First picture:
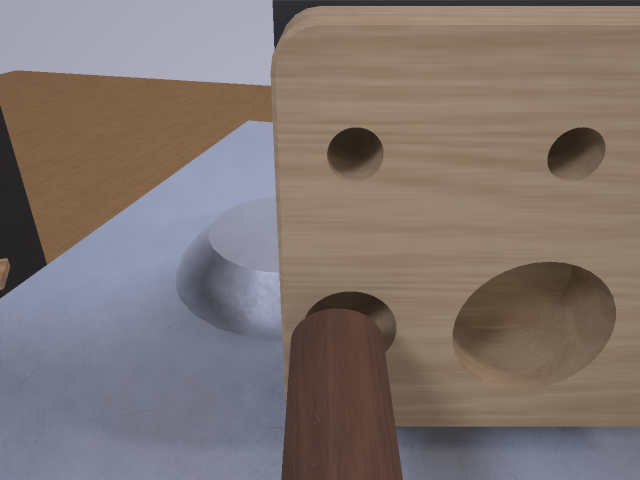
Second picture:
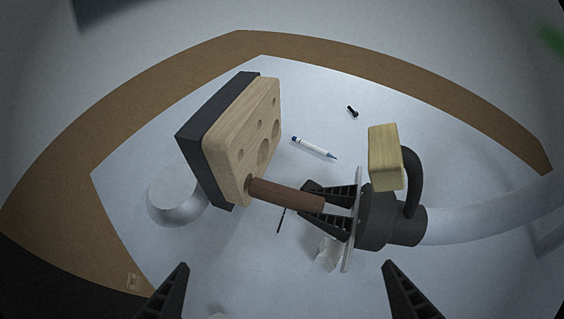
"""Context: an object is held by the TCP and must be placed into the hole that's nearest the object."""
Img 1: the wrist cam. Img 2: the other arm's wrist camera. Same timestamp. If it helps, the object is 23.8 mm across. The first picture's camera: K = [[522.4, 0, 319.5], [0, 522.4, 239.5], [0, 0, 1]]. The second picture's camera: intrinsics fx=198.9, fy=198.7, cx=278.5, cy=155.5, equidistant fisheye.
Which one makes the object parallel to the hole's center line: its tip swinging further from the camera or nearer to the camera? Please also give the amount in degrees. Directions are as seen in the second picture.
Further, 4 deg

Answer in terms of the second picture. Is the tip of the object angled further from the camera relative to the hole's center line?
No

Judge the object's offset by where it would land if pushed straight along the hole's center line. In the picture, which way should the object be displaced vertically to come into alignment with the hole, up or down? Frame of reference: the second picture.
Up

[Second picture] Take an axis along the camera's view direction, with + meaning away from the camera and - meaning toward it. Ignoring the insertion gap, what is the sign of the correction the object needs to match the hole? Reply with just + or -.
+

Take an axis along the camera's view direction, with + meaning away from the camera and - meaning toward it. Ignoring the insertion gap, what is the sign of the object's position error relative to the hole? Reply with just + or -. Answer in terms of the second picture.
-

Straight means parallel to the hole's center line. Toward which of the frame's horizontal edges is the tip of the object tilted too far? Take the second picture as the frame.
Toward the top edge

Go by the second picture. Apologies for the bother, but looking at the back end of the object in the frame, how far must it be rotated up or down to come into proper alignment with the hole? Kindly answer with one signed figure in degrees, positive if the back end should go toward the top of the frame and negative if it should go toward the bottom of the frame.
+2°
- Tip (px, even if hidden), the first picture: (336, 339)
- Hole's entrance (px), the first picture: (349, 330)
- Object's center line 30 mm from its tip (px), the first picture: (340, 440)
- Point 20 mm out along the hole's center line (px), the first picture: (353, 383)
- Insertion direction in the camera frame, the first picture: [0.00, -0.48, 0.88]
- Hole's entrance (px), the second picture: (248, 183)
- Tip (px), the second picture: (251, 186)
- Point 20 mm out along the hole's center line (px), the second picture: (263, 187)
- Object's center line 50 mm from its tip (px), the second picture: (292, 199)
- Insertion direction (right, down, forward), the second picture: [-0.95, -0.21, 0.23]
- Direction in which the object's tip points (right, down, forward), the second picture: [-0.95, -0.27, 0.18]
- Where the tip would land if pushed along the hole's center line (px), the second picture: (246, 184)
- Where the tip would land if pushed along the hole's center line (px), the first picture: (336, 324)
